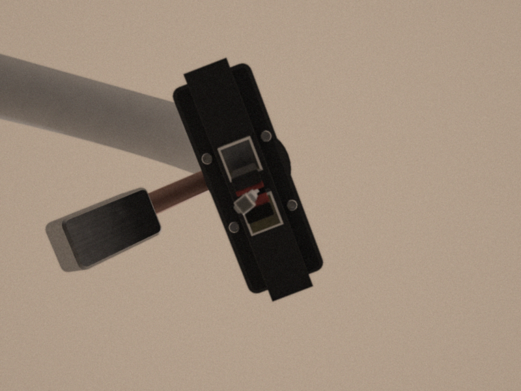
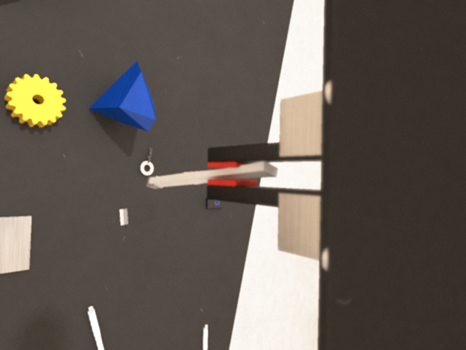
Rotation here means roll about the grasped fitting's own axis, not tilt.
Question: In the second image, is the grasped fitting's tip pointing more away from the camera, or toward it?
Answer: away
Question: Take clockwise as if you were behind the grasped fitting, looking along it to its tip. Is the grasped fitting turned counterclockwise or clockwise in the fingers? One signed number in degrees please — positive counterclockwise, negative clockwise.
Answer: -18
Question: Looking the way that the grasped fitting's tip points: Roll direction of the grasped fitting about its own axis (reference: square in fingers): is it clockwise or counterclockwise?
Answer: clockwise
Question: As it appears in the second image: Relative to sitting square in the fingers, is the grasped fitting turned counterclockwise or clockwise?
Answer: clockwise
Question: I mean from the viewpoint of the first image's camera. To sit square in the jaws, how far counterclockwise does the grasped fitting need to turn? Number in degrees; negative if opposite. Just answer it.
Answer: -18
